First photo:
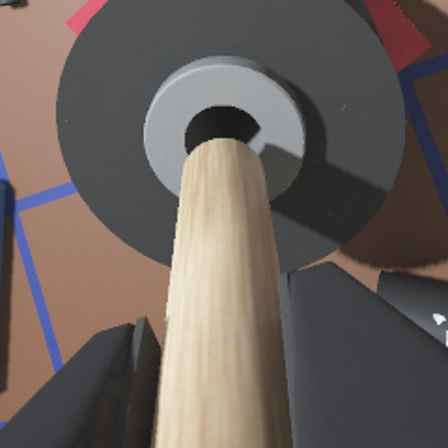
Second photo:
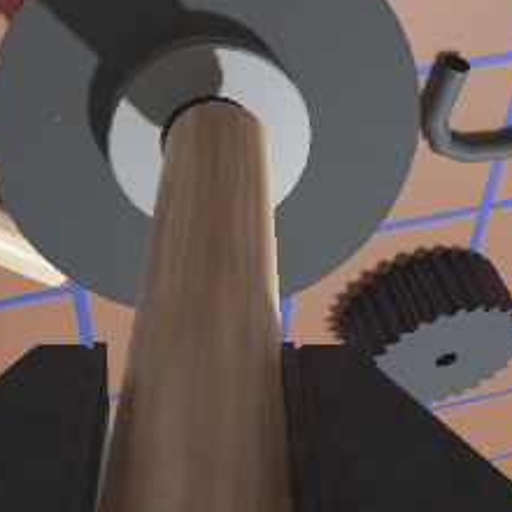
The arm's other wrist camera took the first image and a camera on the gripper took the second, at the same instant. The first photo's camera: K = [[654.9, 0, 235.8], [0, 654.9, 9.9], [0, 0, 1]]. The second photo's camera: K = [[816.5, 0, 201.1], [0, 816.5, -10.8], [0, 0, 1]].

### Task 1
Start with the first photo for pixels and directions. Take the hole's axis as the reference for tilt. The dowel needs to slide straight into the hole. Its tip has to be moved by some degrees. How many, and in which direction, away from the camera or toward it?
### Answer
6 degrees, toward the camera.
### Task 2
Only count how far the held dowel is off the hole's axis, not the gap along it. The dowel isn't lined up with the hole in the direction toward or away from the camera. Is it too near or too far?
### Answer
Too far
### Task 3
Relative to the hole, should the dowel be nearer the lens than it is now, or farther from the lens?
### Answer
Nearer
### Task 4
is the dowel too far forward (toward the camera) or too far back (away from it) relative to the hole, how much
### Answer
too far back, 2 mm
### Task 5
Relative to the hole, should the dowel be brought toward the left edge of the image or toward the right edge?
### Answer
It should be brought toward the left edge.
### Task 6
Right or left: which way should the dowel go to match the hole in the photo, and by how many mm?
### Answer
Left, 1 mm
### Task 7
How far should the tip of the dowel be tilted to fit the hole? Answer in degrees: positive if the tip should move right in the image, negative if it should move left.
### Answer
+5°
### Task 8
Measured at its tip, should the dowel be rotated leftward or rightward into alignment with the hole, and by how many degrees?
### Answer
Rightward, 5°
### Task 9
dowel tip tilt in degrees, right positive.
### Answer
-5
